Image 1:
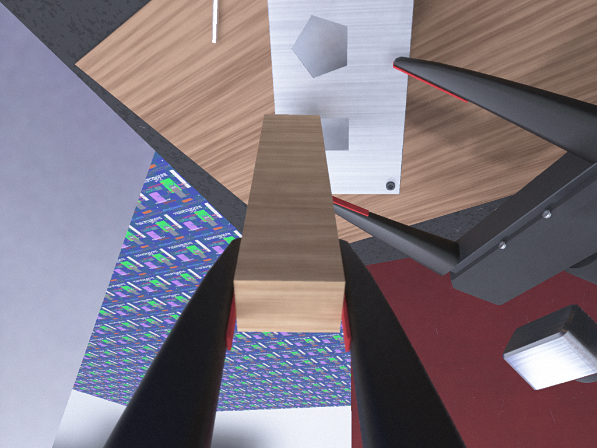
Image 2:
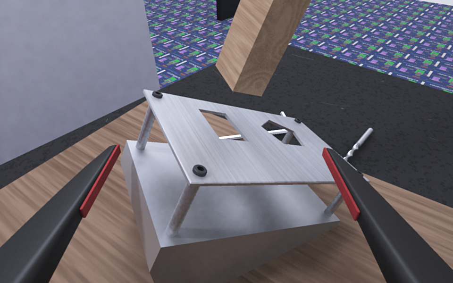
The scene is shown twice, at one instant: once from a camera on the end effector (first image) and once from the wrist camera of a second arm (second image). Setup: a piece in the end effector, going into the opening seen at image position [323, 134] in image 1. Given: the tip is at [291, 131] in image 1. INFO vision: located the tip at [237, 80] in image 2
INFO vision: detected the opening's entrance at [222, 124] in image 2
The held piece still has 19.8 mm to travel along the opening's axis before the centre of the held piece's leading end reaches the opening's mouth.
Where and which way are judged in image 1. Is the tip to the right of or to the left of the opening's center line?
Left
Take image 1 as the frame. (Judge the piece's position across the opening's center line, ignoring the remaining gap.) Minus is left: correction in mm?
16 mm
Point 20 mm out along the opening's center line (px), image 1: [321, 146]
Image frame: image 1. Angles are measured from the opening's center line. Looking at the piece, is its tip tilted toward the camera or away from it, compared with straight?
toward
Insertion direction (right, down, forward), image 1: [0.09, -0.47, 0.88]
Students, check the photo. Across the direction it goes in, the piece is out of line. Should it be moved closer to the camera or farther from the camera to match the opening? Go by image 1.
Farther
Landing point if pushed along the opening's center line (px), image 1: [295, 121]
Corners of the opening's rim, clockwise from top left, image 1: [297, 119], [348, 118], [348, 150], [299, 150]
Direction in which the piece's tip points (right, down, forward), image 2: [-0.37, 0.76, 0.53]
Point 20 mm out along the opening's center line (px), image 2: [239, 89]
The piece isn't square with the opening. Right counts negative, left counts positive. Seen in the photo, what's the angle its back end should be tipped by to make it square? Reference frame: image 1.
6°
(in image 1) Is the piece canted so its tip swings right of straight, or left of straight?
Left
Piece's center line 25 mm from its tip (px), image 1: [291, 152]
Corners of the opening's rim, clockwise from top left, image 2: [198, 108], [225, 113], [249, 141], [219, 138]
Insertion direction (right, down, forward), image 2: [-0.40, 0.81, 0.42]
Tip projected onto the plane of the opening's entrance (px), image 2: [223, 112]
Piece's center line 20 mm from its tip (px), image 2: [253, 44]
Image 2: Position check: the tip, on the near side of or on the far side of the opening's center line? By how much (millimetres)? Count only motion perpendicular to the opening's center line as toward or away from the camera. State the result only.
Far side, 16 mm
